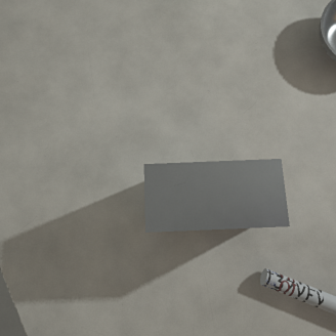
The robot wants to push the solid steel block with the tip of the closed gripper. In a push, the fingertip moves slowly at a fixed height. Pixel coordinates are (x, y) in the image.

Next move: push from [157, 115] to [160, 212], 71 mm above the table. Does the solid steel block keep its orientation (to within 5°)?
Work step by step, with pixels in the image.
In the image, it goes mostly down.
The center of mass is at [207, 198]. Projected to the push's height, it's at [212, 195].
The push's line passes left of the center of mass.
Pushing down, left of the center of mass, turns it counterclockwise.
Answer: No
